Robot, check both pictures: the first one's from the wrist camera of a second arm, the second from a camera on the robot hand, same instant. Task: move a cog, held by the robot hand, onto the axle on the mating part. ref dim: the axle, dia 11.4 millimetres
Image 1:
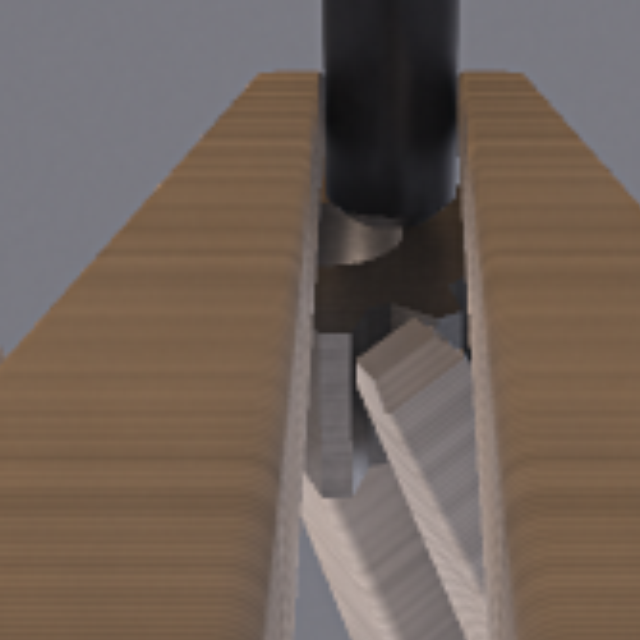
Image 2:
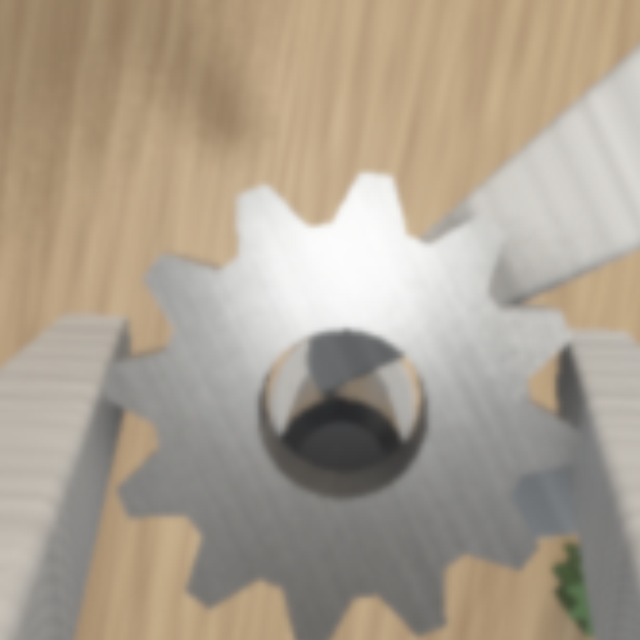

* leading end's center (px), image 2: [343, 396]
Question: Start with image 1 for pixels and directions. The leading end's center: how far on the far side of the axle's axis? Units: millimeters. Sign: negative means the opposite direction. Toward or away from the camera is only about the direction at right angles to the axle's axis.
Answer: -3
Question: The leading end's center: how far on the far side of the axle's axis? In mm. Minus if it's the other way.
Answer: -3
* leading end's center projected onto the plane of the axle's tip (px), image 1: [328, 224]
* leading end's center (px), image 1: [328, 232]
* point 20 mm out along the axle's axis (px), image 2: [339, 505]
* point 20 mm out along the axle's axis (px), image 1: [390, 409]
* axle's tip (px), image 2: [340, 466]
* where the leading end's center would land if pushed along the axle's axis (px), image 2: [343, 395]
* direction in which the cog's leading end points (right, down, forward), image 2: [-0.02, -0.09, 1.00]
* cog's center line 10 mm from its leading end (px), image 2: [343, 408]
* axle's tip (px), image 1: [390, 210]
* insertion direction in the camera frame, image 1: [0.00, -0.93, -0.37]
